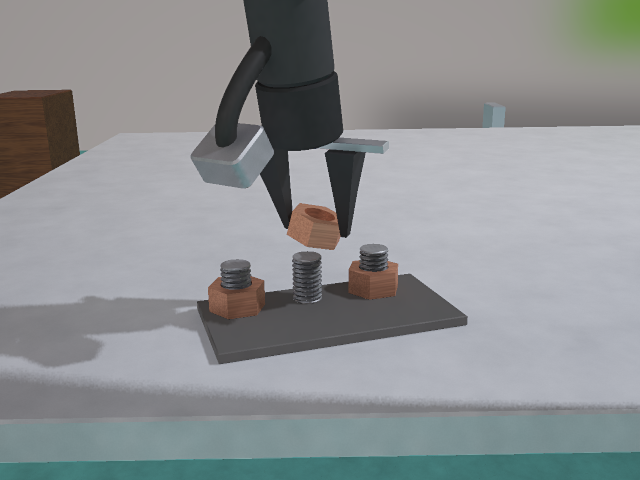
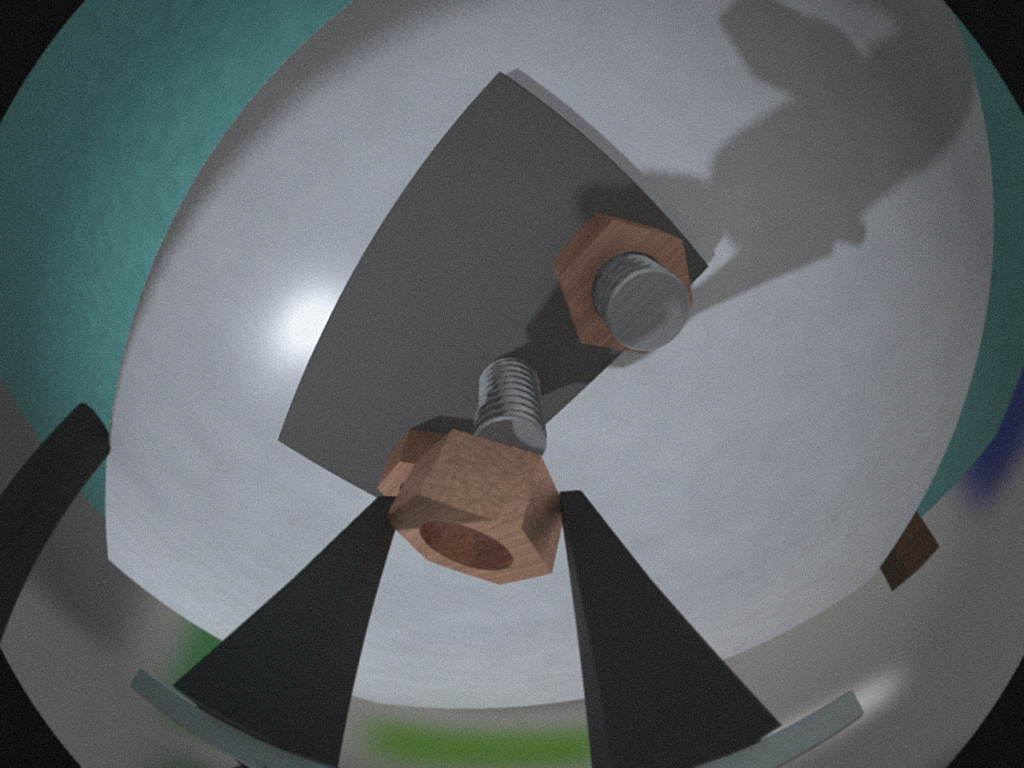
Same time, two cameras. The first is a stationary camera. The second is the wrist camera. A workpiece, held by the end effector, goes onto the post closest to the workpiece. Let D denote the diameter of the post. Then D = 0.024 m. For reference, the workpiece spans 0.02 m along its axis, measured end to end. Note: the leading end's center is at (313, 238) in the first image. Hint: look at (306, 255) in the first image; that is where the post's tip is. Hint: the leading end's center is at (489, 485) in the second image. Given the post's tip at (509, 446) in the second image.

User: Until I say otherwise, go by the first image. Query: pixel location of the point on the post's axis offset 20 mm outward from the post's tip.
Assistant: (306, 231)
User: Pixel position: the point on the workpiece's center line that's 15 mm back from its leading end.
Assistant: (318, 220)
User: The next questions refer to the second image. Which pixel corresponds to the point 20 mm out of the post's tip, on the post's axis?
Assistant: (510, 497)
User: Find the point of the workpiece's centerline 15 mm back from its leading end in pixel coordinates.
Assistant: (472, 530)
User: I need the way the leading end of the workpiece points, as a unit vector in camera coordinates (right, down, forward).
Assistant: [0.25, -0.60, 0.76]
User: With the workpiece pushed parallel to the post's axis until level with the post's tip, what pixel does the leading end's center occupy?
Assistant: (491, 448)
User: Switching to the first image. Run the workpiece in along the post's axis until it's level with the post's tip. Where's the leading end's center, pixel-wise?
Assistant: (313, 256)
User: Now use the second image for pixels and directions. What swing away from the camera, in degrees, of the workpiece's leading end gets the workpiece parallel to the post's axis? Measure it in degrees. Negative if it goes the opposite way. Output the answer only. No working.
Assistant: 6
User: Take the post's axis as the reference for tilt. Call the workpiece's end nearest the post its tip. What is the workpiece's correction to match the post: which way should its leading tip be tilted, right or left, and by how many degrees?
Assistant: Left, 15 degrees
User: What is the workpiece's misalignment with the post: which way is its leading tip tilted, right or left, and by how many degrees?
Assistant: Right, 15 degrees
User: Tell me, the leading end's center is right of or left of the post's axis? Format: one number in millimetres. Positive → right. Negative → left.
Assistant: -5.7
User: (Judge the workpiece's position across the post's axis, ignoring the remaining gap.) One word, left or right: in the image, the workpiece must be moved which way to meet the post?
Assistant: right
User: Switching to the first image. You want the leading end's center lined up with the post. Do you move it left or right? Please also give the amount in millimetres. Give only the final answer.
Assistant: 5.2 mm left
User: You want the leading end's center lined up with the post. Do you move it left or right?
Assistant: left
